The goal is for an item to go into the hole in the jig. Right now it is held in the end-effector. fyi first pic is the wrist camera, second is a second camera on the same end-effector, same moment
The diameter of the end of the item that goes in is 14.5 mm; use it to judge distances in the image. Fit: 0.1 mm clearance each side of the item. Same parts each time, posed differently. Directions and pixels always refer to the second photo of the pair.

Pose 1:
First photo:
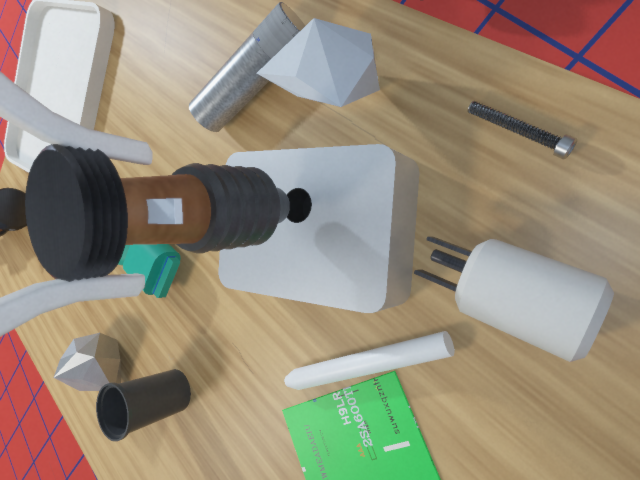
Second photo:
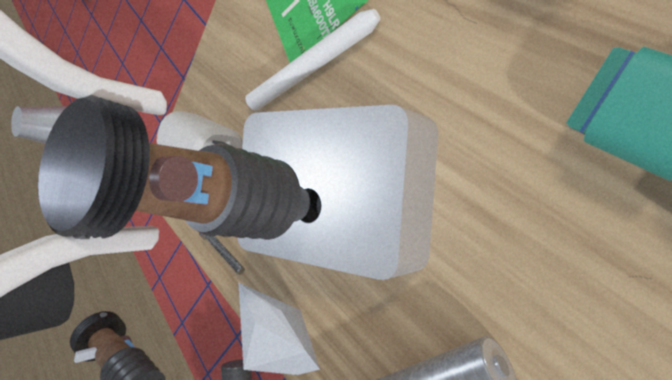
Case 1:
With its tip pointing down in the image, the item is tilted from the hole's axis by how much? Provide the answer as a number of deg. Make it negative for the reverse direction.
6
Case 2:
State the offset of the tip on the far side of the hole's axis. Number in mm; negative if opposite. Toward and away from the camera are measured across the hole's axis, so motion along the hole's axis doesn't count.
-2.7
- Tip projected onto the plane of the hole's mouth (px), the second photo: [312, 203]

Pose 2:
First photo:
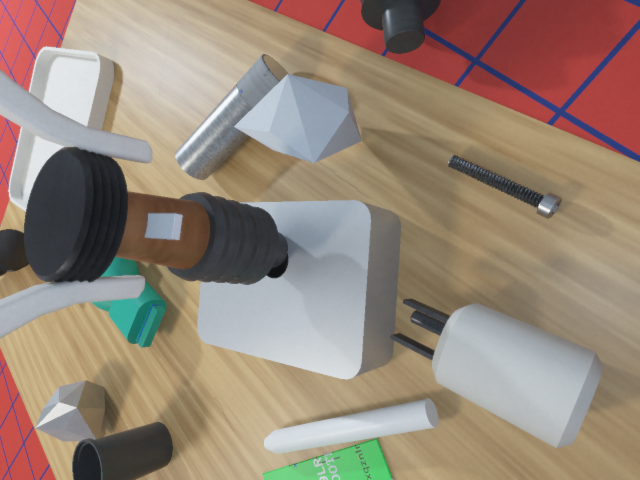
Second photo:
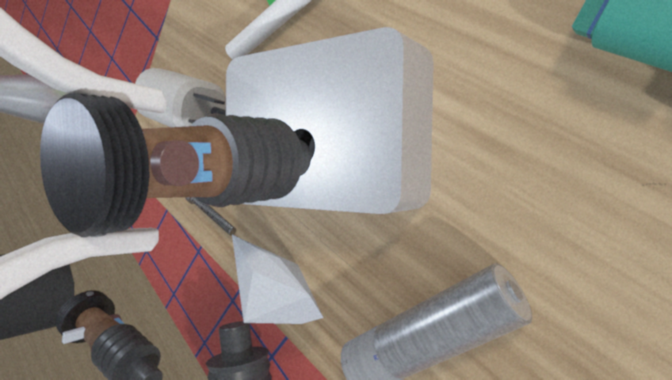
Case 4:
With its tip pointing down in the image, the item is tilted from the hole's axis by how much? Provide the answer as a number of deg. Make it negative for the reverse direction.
-3
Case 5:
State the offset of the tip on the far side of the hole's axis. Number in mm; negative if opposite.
0.4
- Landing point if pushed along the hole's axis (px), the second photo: [299, 158]
